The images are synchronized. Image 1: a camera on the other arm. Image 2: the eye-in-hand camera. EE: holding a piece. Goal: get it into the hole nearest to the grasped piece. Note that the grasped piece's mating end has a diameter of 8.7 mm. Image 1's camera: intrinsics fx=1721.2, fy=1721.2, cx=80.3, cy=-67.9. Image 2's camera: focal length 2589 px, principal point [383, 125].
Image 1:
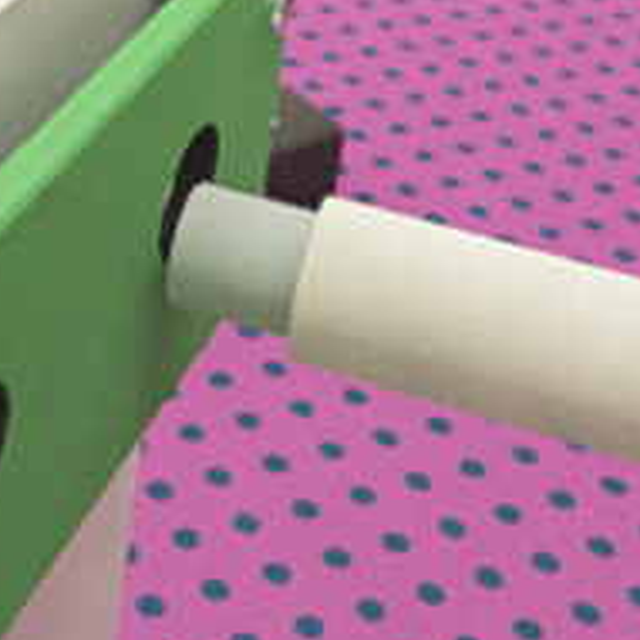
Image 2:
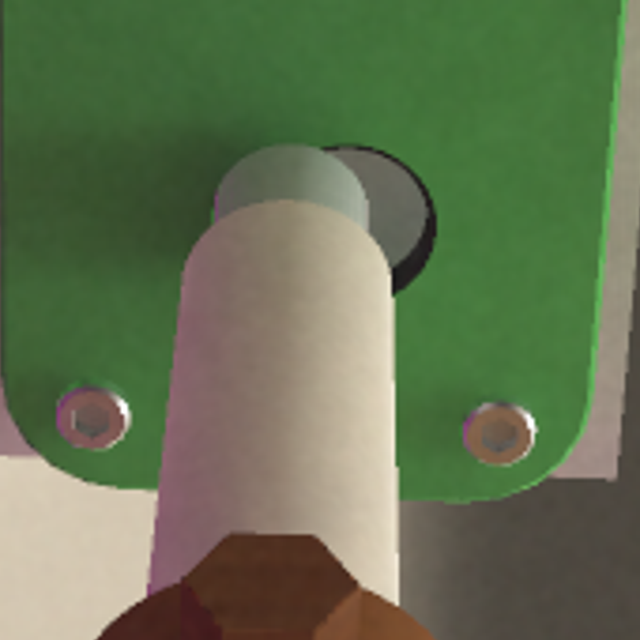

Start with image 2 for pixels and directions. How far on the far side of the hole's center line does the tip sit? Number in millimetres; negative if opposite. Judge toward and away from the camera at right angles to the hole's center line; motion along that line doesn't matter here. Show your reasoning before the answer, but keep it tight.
Image 2: tip at [290, 207], hole at [347, 226]
Image 1: tip at [185, 243], hole at [189, 192]
Let g be the gap along the axis, d the offset away from image 2's camera, and s the offset to the right in image 2
s ≈ -3.3 mm
In image 2 it looks -1.0 mm out along the axis: 0.41 g + 0.91 d + 0.02 s = -1.0
In image 1 it looks 0.8 mm out along the axis: 0.96 g + 0.22 d - 0.16 s = 0.8
Solving: g = 0.6 mm, d = -1.3 mm
So: -1.3
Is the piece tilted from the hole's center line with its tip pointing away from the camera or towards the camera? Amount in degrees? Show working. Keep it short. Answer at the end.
Tip at [290, 207]
30 mm back along its center line: [276, 533]
If it were straight, that would be at [272, 474]
The difference has a component of 61.0 px away from the camera
At about 18.98 px/mm, that's 61.0 / 18.98 = 3.2 mm
Its back end leans asin(3.2 / 30) = 6° that way, so its tip points towards the camera
So: towards, 6°
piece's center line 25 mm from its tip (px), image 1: [550, 345]
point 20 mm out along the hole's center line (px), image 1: [471, 291]
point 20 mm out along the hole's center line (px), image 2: [344, 392]
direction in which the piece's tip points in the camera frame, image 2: [-0.01, -0.47, 0.88]
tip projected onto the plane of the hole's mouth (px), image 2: [291, 203]
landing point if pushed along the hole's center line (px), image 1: [177, 240]
